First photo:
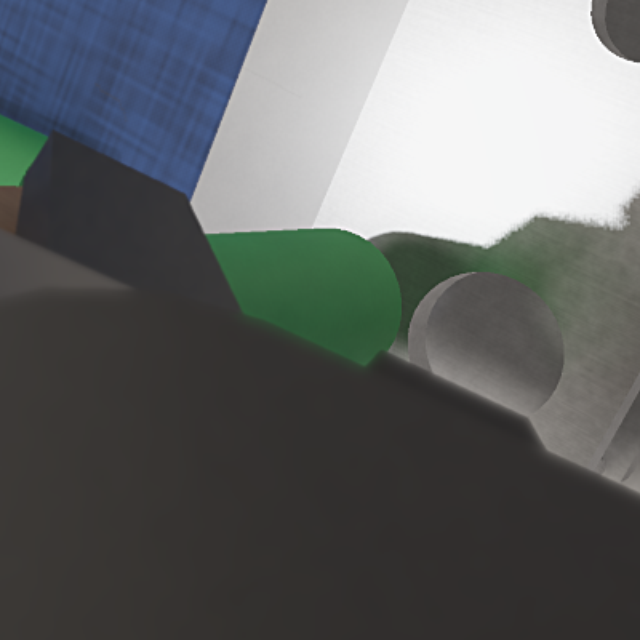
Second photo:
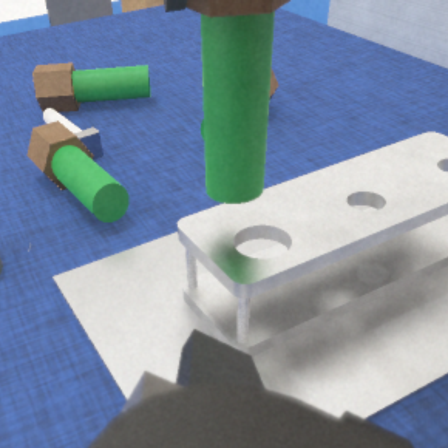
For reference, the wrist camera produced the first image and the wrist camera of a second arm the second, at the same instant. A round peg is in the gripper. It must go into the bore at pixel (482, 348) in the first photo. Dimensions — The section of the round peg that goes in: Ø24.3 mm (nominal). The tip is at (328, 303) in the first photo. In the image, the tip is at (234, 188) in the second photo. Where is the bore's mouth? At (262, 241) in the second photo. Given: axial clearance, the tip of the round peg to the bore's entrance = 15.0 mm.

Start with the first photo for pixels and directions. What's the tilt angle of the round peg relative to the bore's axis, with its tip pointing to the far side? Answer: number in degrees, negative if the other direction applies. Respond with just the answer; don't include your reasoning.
0
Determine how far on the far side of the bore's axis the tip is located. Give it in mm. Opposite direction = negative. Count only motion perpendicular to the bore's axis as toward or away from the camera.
16
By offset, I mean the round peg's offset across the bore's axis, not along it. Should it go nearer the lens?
Yes
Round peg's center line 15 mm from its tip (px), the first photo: (281, 310)
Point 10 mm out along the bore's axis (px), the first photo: (457, 355)
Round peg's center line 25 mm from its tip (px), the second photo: (235, 128)
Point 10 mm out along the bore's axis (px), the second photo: (263, 220)
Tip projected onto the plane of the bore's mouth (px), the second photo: (234, 220)
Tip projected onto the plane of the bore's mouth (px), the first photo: (371, 296)
